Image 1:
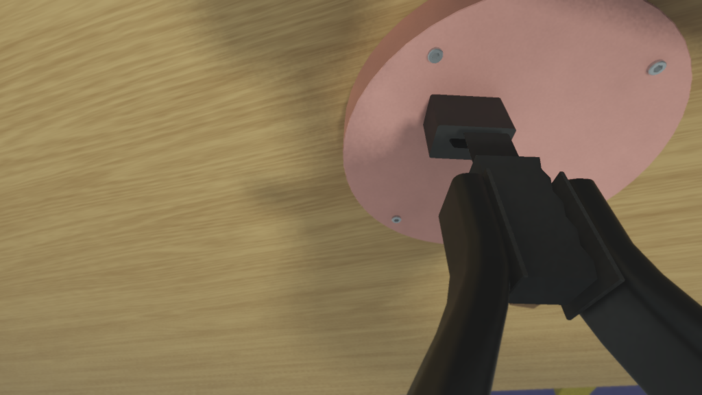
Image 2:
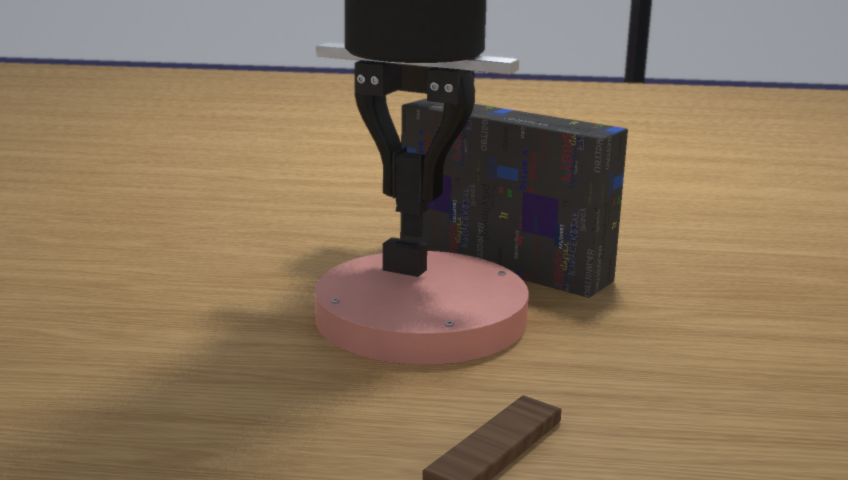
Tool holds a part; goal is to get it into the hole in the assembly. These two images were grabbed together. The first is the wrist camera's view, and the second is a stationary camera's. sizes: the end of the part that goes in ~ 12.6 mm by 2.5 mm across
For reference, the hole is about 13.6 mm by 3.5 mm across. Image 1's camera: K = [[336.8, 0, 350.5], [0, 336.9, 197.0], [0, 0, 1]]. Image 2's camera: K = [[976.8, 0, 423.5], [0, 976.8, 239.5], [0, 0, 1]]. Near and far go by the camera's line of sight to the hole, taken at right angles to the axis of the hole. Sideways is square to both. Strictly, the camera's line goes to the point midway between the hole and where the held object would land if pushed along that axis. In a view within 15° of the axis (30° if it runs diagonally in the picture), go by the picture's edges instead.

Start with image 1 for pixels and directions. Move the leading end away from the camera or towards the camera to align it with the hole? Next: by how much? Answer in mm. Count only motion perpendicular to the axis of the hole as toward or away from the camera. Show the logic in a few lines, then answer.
Image 1: leading end at (484, 136), hole at (470, 144)
Image 2: leading end at (411, 235), hole at (405, 243)
Let g be the gap along the axis, d the offset away from image 1's camera, and s the offset to the right in image 1
s ≈ 4.1 mm
In image 1 it looks -0.8 mm out along the axis: 0.68 g + 0.74 d - 0.02 s = -0.8
In image 2 it looks 4.4 mm out along the axis: 0.94 g - 0.34 d + 0.04 s = 4.4
Solving: g = 3.1 mm, d = -3.8 mm
Answer: Away, 3.8 mm

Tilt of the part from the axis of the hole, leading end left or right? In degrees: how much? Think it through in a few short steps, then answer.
Leading end at (484, 136)
30 mm back along its center line: (517, 221)
If it were straight, that would be at (517, 221)
The difference has a component of 0.0 px right
At about 4.96 px/mm, that's 0.0 / 4.96 = 0.0 mm
Its tail end leans asin(0.0 / 30) = 0° that way
Answer: 0°

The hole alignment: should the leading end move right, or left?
Left

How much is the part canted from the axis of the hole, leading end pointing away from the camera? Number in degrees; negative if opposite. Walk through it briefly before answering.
Leading end at (484, 136)
30 mm back along its center line: (517, 221)
If it were straight, that would be at (517, 221)
The difference has a component of 0.0 px towards the camera
At about 2.56 px/mm, that's 0.0 / 2.56 = 0.0 mm
Its tail end leans asin(0.0 / 30) = 0° that way
Answer: 0
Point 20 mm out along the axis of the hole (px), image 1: (487, 193)
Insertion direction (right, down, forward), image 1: [0.02, -0.75, 0.66]
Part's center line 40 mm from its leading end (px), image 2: (412, 167)
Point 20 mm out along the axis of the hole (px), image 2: (405, 209)
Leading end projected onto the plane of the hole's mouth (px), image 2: (411, 240)
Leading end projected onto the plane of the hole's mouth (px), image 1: (481, 129)
